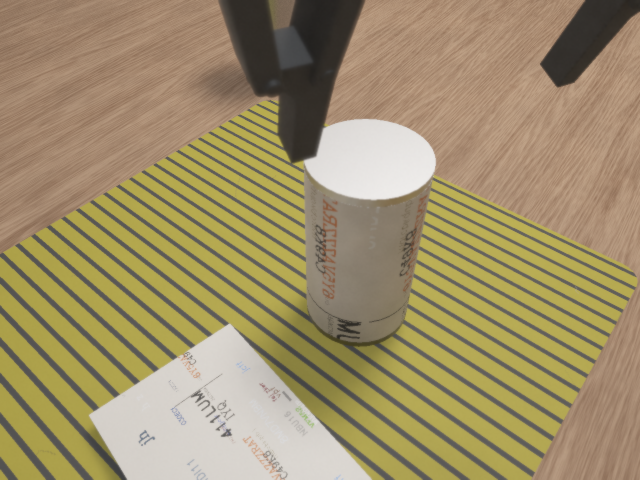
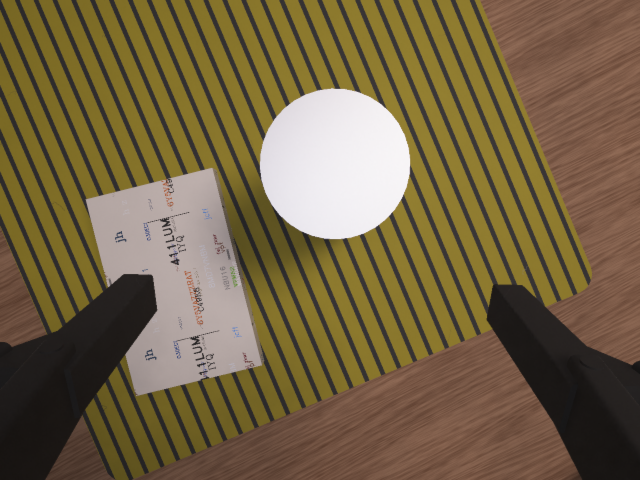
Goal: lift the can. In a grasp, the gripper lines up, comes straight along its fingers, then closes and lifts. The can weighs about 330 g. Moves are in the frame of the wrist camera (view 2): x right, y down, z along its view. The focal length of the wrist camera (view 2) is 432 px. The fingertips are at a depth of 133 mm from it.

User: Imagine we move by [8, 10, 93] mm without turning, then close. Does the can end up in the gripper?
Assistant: No.
